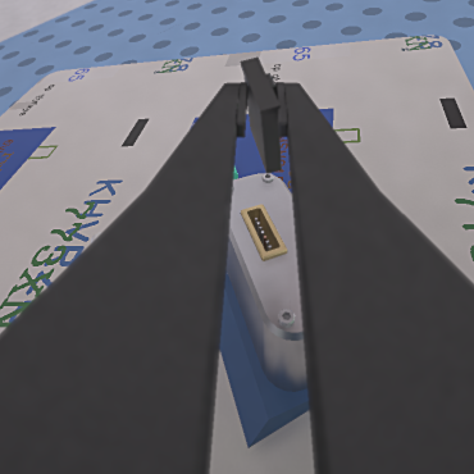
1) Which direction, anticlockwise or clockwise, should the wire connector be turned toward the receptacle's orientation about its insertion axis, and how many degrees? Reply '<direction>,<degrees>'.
anticlockwise,4.9

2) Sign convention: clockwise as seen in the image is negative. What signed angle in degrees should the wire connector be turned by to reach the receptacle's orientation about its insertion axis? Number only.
4.9

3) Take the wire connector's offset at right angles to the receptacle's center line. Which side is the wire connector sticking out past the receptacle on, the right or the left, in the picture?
right

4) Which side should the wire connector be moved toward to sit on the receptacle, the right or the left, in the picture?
left

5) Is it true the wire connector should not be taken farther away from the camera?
No

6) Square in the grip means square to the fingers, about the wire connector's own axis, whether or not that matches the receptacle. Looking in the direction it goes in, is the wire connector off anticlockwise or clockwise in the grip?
anticlockwise

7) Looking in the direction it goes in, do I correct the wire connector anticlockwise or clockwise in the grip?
clockwise

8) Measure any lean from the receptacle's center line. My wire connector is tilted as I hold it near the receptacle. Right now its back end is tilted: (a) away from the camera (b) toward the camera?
b

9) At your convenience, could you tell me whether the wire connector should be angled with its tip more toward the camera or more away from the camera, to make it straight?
Toward

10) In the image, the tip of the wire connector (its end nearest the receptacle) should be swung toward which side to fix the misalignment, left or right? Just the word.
left
